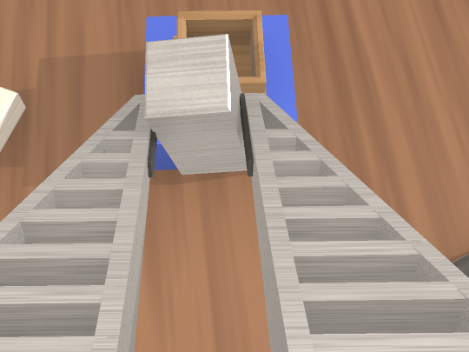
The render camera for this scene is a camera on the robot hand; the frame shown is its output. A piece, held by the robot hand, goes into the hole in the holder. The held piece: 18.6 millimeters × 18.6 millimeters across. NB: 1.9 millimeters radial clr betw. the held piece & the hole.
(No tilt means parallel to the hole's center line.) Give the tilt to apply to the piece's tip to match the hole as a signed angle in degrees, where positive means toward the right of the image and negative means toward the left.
-9°

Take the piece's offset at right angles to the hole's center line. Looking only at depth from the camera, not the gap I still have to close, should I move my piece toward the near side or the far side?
Toward the far side.

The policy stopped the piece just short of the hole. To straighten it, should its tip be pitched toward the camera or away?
Its tip should be pitched toward the camera.
